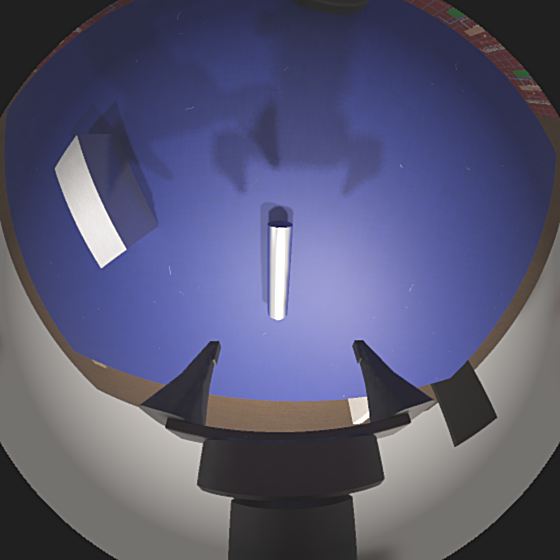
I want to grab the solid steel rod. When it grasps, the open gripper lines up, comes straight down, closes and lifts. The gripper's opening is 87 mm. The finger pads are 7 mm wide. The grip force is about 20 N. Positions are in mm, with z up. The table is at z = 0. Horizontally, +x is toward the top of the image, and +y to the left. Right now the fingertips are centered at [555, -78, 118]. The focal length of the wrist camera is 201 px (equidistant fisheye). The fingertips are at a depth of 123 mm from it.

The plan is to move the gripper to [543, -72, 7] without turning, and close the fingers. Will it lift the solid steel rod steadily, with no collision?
Yes

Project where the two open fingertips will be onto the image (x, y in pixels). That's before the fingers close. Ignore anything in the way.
[239, 271] and [317, 271]

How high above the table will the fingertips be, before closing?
7 mm
